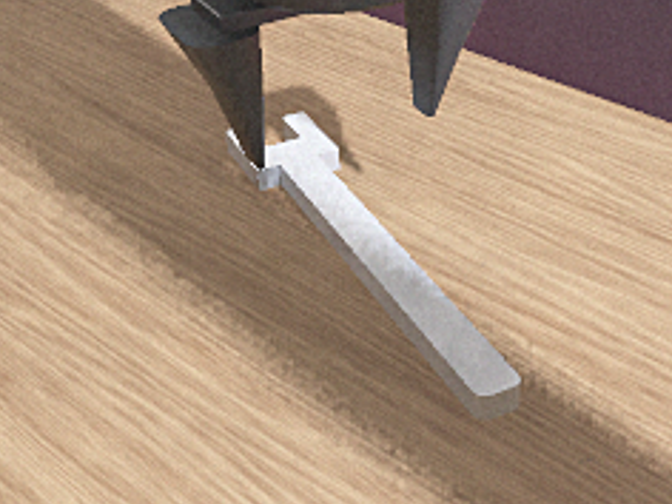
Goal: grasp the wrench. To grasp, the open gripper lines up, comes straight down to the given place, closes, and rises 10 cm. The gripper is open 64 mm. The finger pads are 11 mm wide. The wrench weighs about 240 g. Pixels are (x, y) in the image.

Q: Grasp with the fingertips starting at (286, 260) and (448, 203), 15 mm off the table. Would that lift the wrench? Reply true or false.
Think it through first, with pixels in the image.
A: Way in: clear.
Between the pads: nothing. They close 5 mm short of it.
Answer: false
